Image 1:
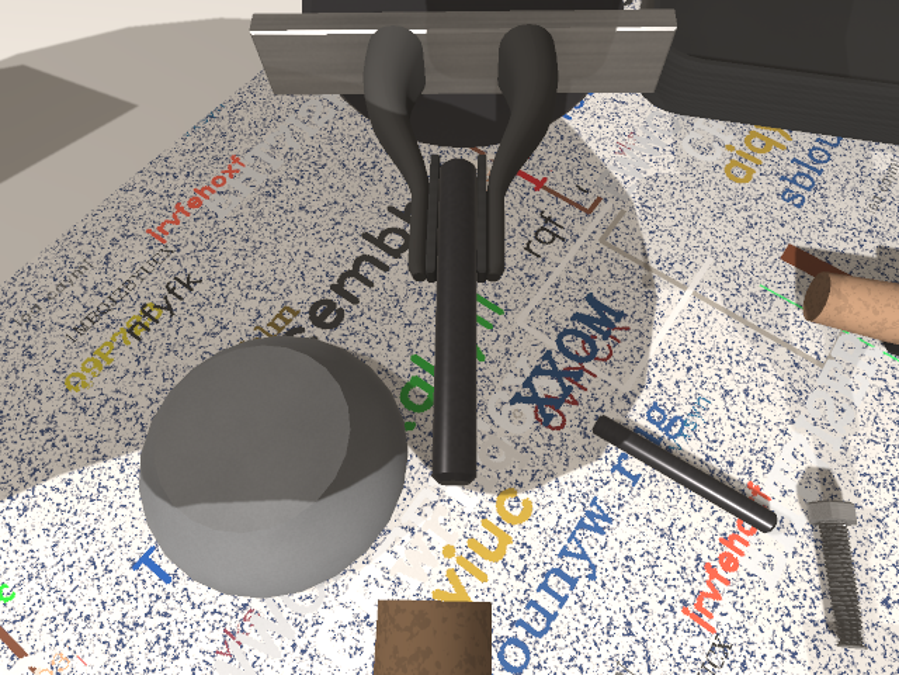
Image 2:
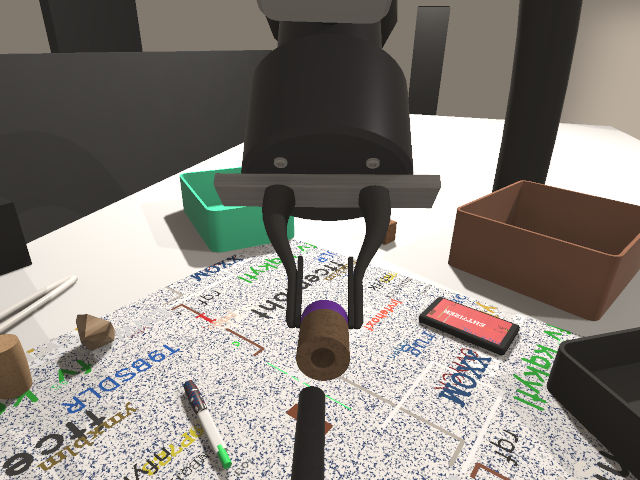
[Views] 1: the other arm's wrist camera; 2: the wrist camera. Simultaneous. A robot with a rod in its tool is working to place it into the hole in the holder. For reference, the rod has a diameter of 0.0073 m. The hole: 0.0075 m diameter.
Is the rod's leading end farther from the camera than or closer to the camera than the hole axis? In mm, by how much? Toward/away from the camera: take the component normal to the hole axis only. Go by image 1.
closer, 2 mm

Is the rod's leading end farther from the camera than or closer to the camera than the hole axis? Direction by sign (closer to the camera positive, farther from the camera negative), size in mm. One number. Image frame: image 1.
2

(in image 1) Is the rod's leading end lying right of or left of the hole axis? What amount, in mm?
right, 2 mm

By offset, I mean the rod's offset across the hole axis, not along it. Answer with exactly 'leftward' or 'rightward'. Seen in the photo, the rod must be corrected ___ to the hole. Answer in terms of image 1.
leftward

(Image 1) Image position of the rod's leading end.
[454, 483]

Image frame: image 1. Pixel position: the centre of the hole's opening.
[434, 600]

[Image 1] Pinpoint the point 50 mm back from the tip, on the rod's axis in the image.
[457, 215]

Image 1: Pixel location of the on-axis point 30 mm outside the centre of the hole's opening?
[441, 408]

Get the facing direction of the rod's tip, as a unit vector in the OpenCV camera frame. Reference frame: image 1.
[-0.01, 0.93, -0.37]

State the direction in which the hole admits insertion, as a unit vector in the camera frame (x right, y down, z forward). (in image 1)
[-0.02, 0.92, -0.38]

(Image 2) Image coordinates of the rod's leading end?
[312, 394]

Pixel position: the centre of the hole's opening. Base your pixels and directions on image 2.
[322, 359]

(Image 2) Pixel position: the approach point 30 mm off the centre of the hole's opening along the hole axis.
[319, 435]

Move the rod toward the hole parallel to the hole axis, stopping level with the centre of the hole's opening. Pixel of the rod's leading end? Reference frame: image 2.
[315, 355]

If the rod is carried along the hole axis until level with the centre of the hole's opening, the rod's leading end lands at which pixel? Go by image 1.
[451, 601]
